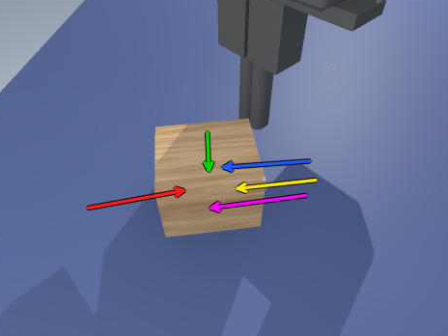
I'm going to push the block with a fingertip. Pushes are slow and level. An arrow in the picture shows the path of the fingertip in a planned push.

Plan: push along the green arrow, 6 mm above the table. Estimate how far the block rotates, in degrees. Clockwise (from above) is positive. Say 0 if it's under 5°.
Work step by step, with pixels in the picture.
The push goes from (207, 132) to (208, 170).
In the picture, it goes mostly down.
The center of mass is at (207, 176). Projected to the push's height, it's at (208, 190).
The push's line passes through the center of mass.
Pushing down, through the center of mass, slides it with almost no turn.
Answer: 0
